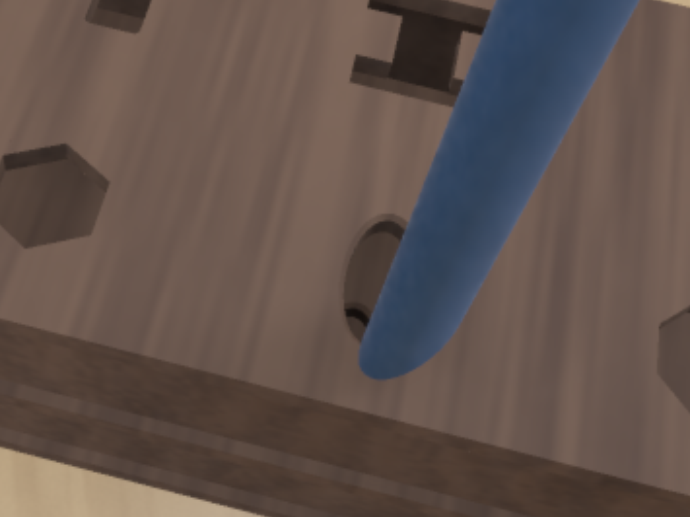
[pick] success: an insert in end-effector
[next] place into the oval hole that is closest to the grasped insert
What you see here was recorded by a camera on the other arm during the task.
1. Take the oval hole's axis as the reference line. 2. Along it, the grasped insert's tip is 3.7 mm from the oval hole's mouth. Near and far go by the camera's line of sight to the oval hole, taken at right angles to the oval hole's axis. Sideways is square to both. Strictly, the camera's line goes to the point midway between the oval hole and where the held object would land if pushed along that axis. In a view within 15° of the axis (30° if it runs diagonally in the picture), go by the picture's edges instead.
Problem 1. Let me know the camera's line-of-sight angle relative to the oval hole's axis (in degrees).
31 degrees
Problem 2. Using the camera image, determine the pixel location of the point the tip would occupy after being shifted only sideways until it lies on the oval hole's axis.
(387, 263)
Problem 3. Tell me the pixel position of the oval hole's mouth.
(380, 278)
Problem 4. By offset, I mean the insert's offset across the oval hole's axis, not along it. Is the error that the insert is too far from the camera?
No
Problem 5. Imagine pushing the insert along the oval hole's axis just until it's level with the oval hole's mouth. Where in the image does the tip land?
(406, 340)
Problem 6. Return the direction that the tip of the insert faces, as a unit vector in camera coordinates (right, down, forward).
[-0.06, 0.48, 0.88]
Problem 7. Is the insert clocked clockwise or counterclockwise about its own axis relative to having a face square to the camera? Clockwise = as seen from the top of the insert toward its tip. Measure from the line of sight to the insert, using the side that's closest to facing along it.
Clockwise
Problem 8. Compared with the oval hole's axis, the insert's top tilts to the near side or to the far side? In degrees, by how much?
Far side, 1 degree
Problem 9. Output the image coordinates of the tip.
(413, 326)
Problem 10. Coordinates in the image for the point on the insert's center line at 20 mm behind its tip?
(458, 232)
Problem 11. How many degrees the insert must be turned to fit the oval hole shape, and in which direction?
31° counterclockwise
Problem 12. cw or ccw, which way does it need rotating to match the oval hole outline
ccw
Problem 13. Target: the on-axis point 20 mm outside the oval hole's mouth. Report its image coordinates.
(420, 185)
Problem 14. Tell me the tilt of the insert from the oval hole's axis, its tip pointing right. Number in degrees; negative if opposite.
1
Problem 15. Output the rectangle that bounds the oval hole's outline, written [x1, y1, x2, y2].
[344, 217, 416, 342]
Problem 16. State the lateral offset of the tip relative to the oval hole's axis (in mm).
8.6 mm
